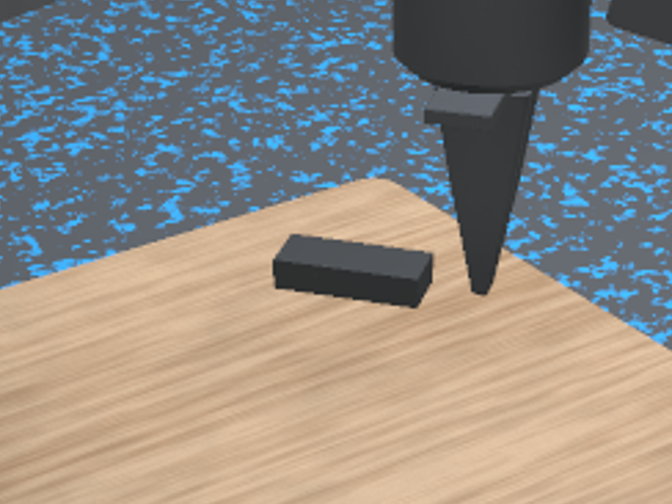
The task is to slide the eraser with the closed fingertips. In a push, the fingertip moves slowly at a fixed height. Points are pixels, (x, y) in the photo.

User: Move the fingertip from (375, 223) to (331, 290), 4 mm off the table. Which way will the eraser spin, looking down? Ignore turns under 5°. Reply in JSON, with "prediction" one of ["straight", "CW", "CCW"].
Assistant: {"prediction": "CCW"}
